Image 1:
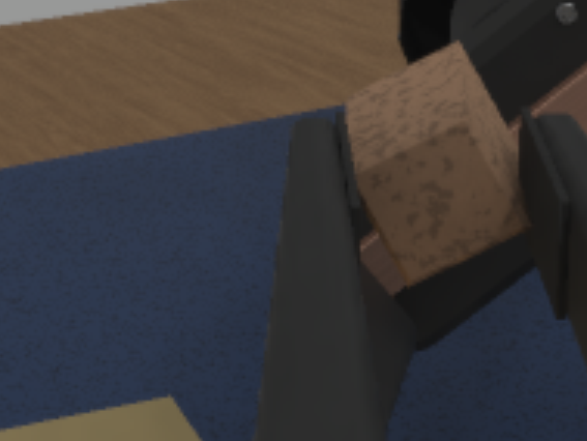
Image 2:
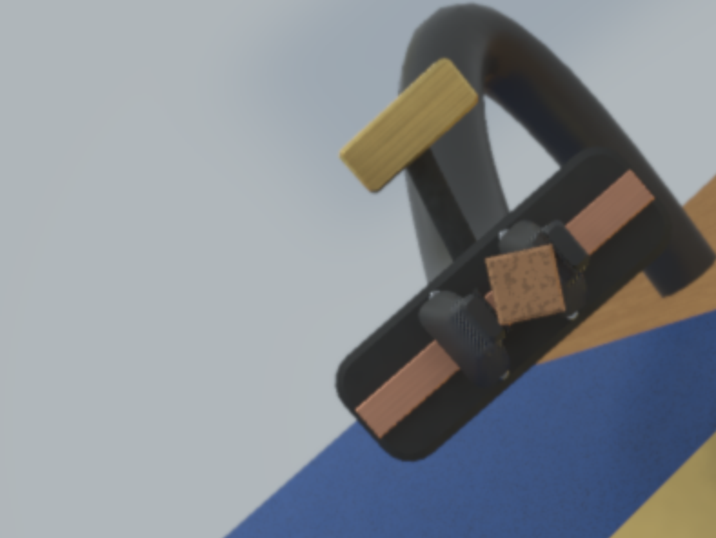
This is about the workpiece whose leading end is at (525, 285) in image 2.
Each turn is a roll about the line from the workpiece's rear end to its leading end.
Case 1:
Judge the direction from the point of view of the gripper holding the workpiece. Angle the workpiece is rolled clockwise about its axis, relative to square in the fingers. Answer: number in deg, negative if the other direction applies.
-29

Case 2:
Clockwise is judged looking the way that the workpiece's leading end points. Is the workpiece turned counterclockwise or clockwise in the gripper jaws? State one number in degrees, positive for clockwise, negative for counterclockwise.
-29
